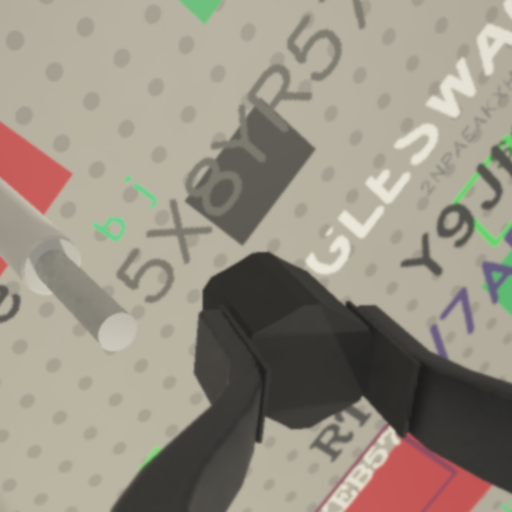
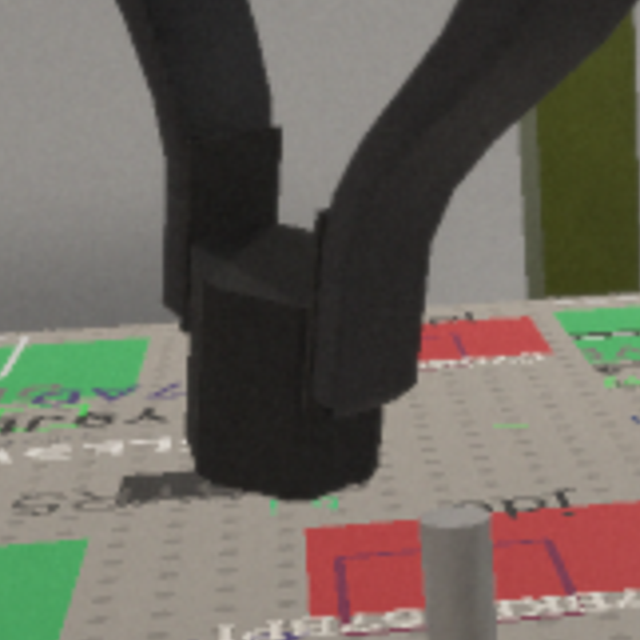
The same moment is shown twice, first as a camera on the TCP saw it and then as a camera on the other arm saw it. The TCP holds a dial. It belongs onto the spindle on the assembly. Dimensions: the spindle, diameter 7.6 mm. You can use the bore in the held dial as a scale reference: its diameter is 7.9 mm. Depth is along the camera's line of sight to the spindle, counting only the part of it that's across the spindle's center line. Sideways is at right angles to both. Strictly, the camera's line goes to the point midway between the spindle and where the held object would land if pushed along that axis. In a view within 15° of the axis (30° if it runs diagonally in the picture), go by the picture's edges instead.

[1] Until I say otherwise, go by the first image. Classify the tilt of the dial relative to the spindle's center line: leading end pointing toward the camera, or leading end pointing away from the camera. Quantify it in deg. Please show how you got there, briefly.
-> Leading end at (256, 307)
20 mm back along its center line: (299, 359)
If it were straight, that would be at (330, 359)
The difference has a component of 19.5 px toward the camera
At about 4.36 px/mm, that's 19.5 / 4.36 = 4.5 mm
Its back end leans asin(4.5 / 20) = 13° that way, so its leading end points away from the camera
Final answer: Away, 13°
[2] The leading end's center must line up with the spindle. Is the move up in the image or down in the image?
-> Down
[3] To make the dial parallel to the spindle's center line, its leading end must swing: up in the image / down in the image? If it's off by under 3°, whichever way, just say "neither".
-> Down
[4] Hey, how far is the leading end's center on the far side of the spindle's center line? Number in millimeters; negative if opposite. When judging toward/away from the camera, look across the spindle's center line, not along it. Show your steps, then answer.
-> The first image: leading end at (256, 307), spindle at (117, 332)
The second image: leading end at (281, 454), spindle at (454, 516)
Let g be the gap along the axis, d the offset away from the first image's camera, and s the offset downward in the first image
s ≈ -19.2 mm
In the first image it looks 14.3 mm out along the axis: 0.62 g + 0.78 d + 0.09 s = 14.3
In the second image it looks 8.2 mm out along the axis: 0.96 g + 0.29 d = 8.2
Solving: g = 3.1 mm, d = 18.1 mm
Final answer: 18.1
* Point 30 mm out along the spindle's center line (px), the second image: (435, 230)
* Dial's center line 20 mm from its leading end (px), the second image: (292, 290)
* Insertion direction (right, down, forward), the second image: [0.03, 0.94, 0.33]
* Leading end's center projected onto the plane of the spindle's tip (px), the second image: (284, 480)
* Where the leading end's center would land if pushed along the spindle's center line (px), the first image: (246, 300)
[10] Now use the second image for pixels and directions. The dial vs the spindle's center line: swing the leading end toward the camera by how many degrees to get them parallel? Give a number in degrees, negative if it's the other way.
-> 14
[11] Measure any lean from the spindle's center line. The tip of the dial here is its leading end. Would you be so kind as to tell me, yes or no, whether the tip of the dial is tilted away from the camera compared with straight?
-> Yes
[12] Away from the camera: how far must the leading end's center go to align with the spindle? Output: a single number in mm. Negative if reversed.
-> -19.2
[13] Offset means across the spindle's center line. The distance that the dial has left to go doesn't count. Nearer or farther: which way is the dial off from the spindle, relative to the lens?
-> Farther
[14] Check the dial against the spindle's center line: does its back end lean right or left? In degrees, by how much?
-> Right, 9°
